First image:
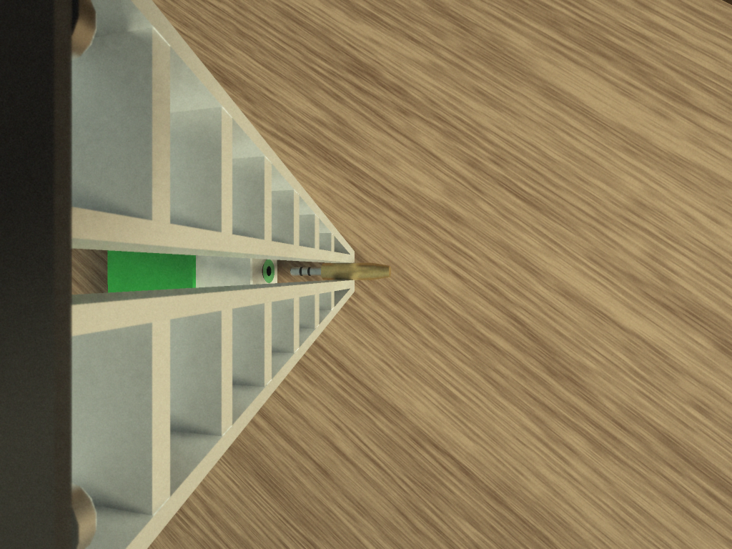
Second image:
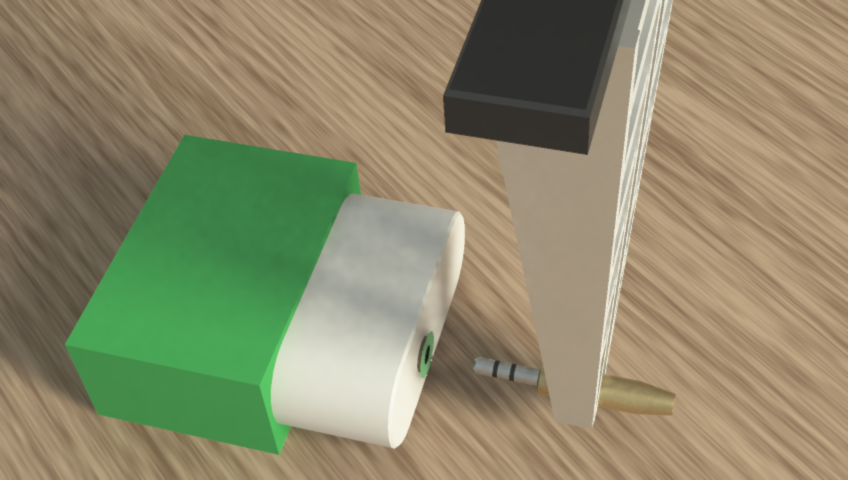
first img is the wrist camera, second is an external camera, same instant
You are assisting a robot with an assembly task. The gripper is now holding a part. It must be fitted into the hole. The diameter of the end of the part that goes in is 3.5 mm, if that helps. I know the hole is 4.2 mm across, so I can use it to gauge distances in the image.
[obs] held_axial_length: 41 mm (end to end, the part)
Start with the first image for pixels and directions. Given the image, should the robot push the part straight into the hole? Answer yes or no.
Yes. It's lined up and straight, so slide it straight in.
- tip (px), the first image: (291, 271)
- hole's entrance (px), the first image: (268, 271)
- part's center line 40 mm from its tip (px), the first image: (388, 271)
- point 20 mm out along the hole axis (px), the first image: (314, 270)
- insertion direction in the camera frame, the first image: [-0.97, 0.00, 0.25]
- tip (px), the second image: (474, 364)
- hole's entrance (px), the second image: (427, 354)
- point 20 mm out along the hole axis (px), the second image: (521, 373)
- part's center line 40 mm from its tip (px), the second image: (670, 404)
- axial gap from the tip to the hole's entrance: 10 mm
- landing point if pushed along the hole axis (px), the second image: (426, 355)
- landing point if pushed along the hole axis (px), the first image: (268, 271)
